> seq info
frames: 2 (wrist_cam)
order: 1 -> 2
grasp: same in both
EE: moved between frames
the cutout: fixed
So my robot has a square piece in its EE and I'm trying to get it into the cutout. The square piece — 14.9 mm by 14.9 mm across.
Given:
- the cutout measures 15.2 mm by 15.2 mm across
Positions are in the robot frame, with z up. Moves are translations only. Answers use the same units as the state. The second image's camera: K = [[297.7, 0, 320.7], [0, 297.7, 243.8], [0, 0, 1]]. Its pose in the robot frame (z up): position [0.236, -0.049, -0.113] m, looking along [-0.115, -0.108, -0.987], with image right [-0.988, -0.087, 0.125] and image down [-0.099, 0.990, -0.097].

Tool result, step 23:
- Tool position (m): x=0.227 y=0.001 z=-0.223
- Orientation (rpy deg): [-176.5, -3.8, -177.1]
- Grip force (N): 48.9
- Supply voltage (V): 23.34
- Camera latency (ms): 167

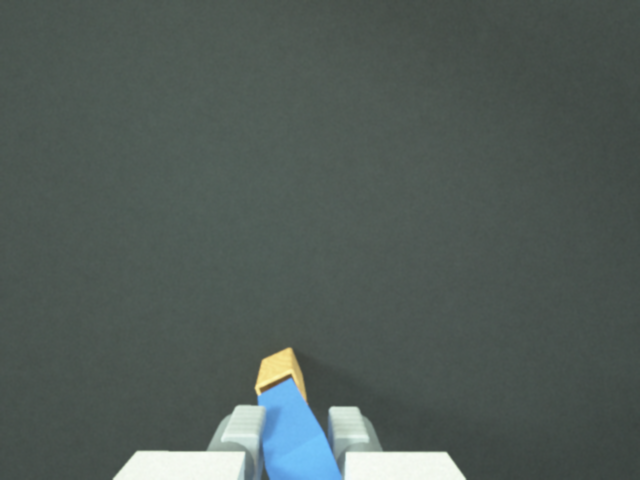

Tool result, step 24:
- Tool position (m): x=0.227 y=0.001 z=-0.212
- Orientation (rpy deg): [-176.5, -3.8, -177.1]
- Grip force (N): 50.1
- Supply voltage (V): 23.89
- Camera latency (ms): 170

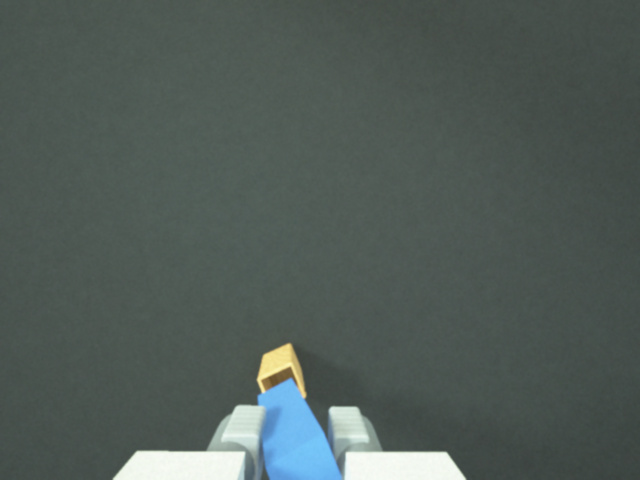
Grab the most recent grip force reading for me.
50.1 N

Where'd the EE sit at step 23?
x=0.227 y=0.001 z=-0.223
